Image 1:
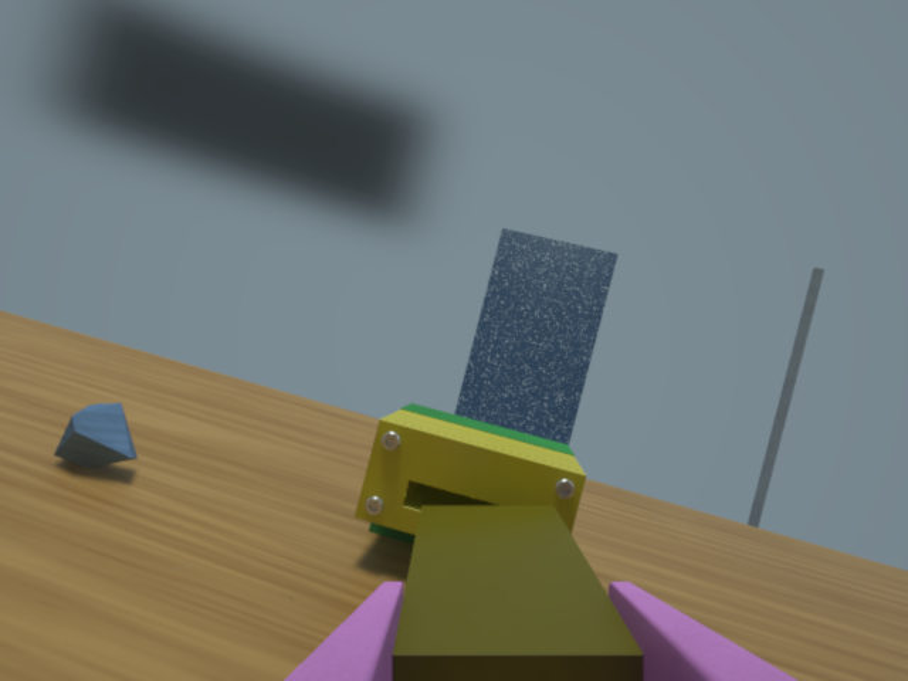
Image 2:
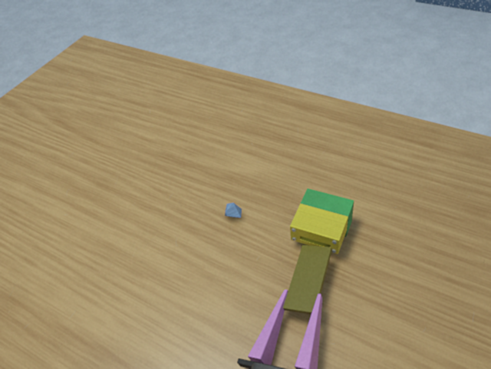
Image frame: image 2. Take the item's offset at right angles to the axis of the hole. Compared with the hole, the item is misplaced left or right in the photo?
Right

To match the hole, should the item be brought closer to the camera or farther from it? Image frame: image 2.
Farther

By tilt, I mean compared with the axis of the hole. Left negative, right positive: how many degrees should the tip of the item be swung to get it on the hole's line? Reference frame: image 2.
5°

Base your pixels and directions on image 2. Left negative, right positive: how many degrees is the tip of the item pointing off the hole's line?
-5°

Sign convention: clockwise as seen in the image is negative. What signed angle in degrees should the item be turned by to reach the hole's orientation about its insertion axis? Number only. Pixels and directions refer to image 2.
-14

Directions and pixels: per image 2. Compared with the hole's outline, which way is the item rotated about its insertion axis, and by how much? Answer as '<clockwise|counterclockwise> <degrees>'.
counterclockwise 14

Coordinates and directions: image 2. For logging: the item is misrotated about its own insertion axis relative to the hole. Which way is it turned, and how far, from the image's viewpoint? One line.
counterclockwise 14 degrees
